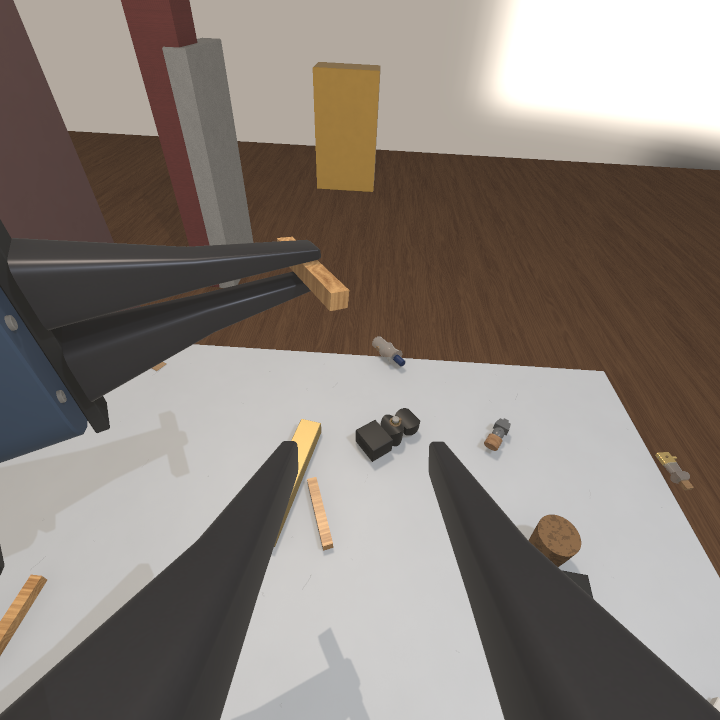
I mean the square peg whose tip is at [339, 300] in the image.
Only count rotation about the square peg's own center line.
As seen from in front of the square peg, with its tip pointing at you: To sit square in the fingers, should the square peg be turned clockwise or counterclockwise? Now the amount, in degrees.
Counterclockwise, 6°
